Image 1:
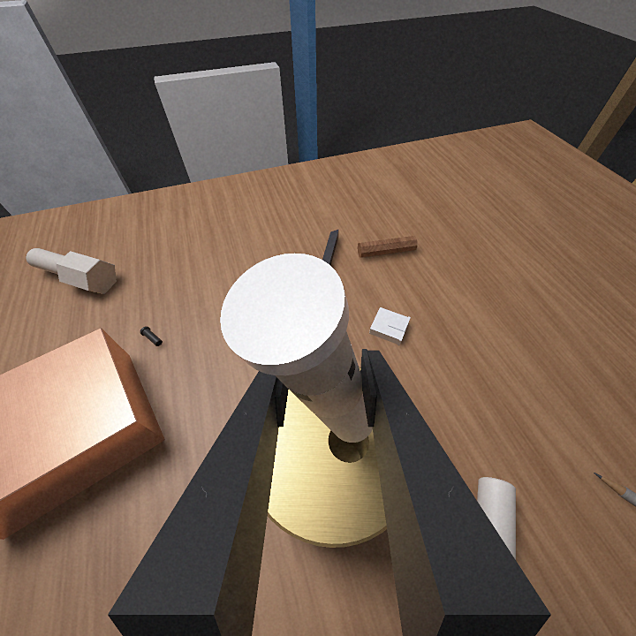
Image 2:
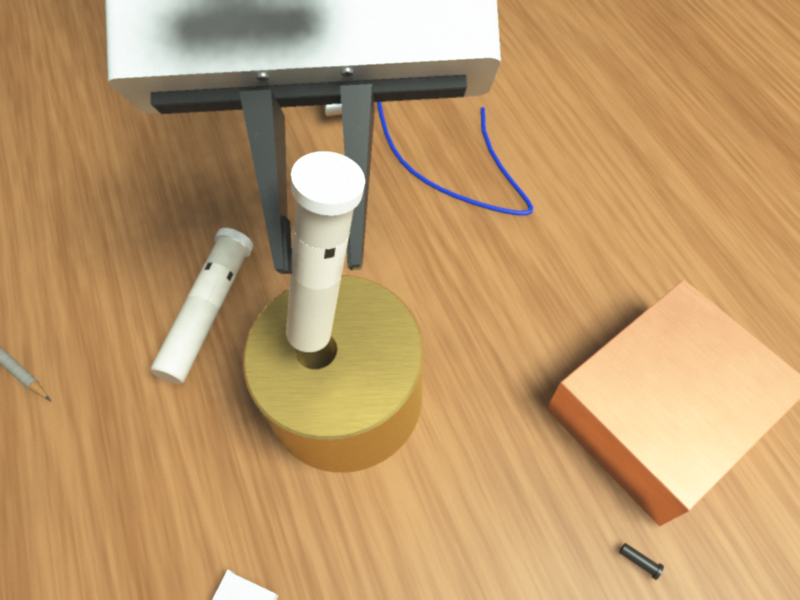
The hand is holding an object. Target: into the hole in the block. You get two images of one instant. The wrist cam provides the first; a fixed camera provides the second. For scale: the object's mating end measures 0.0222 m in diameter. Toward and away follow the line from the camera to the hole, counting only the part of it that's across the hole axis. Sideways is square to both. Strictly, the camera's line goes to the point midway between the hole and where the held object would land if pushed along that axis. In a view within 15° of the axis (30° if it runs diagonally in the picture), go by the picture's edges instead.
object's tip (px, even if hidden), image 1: (352, 419)
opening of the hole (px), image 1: (348, 440)
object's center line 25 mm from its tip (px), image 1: (344, 406)
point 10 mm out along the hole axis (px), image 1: (349, 435)
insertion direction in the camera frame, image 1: [0.00, 0.58, 0.82]
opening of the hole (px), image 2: (316, 350)
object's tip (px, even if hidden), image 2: (308, 334)
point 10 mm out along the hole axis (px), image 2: (313, 342)
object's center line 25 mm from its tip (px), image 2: (311, 306)
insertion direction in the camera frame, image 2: [0.02, 0.49, 0.87]
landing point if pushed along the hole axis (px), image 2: (315, 355)
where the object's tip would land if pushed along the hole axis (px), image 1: (348, 434)
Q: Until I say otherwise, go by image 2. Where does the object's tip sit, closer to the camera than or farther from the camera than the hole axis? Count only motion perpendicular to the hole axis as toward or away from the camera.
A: closer
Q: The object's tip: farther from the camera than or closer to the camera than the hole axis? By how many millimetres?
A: 3.1 mm closer
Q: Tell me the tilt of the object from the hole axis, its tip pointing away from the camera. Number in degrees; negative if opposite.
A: -2
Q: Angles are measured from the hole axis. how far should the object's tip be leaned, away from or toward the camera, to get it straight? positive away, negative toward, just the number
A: +2°
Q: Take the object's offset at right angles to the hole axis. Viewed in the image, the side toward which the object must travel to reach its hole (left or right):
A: Right
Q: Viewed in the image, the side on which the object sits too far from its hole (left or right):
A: Left
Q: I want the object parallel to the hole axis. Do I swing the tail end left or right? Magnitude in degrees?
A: 13 deg left
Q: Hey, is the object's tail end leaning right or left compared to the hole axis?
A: right
